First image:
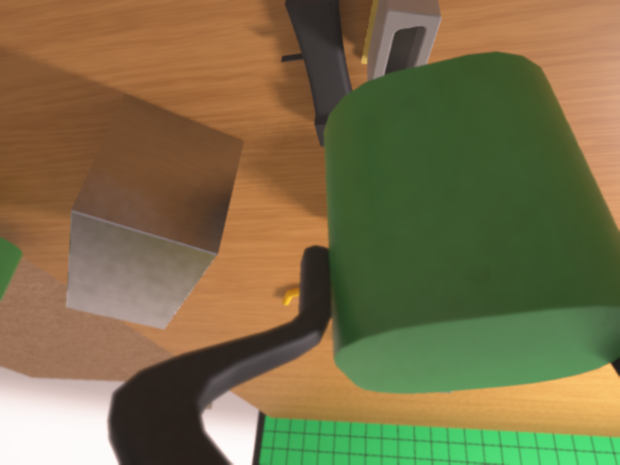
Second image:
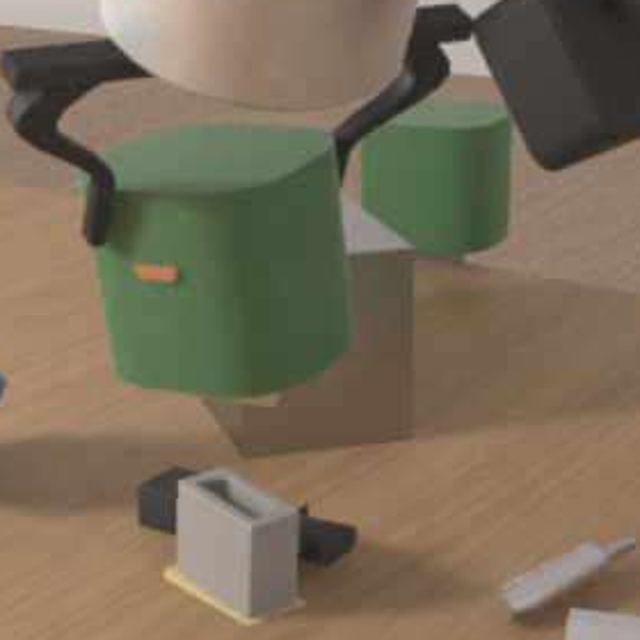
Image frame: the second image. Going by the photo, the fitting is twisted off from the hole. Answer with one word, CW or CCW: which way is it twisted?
CCW
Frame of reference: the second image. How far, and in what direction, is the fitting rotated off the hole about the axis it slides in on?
20 degrees counterclockwise
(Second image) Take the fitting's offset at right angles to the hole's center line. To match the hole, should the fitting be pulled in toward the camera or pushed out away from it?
Pushed out
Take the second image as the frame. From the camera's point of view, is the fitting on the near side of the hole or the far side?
The near side.
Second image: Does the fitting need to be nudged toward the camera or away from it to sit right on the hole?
Away from it
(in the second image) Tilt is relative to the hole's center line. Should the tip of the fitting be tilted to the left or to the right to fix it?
The tip should be tilted to the left.
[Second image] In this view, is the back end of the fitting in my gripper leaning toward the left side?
Yes
